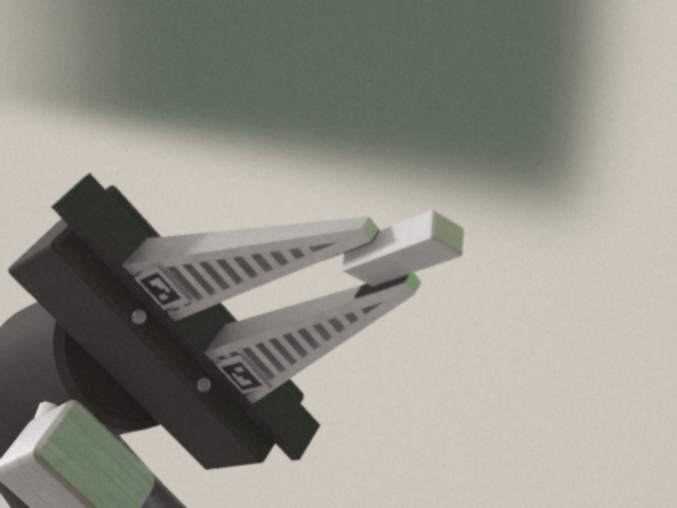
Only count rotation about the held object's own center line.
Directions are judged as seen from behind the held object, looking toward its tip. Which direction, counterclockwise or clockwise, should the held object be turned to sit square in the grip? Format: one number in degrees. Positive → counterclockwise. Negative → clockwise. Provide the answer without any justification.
26
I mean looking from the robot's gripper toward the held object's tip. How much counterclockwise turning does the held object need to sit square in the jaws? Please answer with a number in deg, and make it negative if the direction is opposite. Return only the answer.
26
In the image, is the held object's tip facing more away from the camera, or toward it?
Toward
